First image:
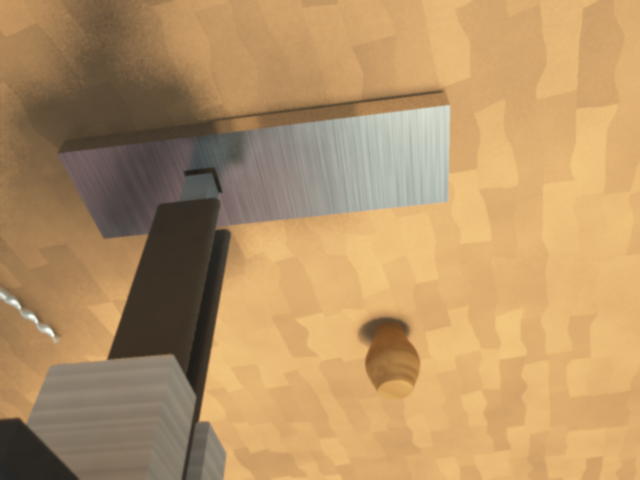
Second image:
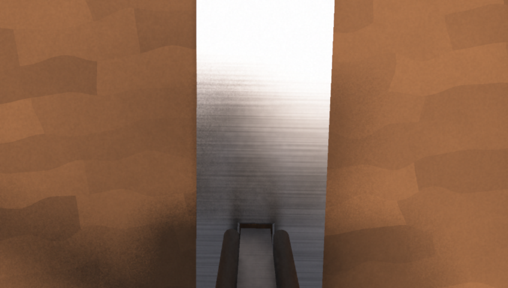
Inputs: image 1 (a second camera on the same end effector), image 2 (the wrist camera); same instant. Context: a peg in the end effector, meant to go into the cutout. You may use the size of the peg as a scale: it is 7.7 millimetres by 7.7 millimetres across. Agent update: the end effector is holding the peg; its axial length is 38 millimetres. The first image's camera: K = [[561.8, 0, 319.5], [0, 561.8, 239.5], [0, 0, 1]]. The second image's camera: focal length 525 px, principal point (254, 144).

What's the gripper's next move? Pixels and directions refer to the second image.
It's lined up and straight, so push it straight in.
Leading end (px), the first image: (202, 184)
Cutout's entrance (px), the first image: (203, 181)
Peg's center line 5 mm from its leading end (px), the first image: (200, 195)
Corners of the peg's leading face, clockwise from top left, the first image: (186, 176), (211, 173), (218, 193), (193, 196)
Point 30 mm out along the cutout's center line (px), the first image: (186, 251)
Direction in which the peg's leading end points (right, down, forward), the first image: [0.00, -0.68, 0.73]
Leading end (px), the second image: (255, 242)
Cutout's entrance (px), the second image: (255, 240)
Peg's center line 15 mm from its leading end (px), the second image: (255, 264)
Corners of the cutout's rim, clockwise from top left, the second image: (239, 224), (272, 224), (271, 256), (238, 255)
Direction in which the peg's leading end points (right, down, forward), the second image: [0.00, -0.16, 0.99]
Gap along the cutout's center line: 1.7 mm
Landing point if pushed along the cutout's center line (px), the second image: (255, 240)
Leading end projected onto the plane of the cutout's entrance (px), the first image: (203, 181)
